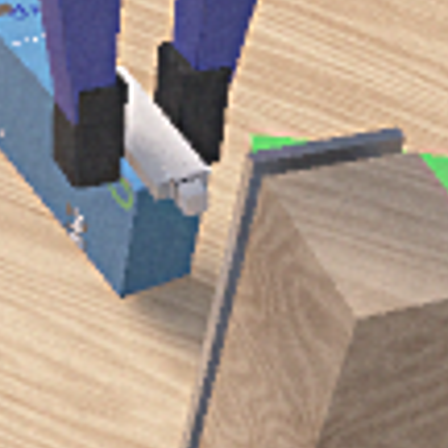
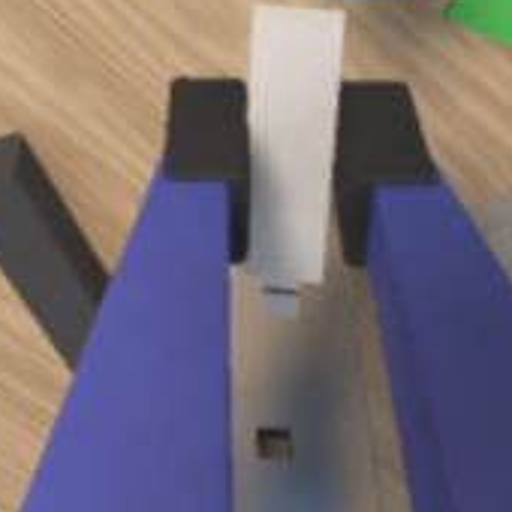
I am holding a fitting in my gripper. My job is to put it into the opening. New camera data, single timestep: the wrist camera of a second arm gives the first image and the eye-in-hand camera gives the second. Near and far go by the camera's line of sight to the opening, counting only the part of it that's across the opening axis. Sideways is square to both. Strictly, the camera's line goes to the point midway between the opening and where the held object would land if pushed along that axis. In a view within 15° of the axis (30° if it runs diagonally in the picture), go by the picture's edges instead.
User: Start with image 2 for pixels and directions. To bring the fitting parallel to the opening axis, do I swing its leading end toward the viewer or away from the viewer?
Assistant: Away
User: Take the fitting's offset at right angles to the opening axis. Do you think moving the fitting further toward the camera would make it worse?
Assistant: No
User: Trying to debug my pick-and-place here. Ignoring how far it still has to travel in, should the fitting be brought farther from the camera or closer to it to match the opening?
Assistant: Closer
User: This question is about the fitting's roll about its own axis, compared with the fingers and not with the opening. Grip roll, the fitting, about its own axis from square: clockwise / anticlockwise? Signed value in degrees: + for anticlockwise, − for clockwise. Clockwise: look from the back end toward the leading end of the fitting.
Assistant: -8
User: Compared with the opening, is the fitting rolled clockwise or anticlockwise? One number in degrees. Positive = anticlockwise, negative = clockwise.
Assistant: -8
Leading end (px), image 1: (197, 204)
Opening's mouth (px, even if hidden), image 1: (271, 303)
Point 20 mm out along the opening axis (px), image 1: (214, 213)
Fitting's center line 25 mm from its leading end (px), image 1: (132, 121)
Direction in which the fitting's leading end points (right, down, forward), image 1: [0.32, 0.67, -0.67]
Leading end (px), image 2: (280, 305)
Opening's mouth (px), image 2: (273, 443)
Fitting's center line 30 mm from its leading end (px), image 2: (294, 89)
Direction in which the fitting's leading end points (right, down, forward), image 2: [-0.01, 0.89, 0.45]
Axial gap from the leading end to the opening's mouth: 24.3 mm
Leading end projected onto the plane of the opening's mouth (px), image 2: (268, 430)
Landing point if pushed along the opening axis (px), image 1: (265, 312)
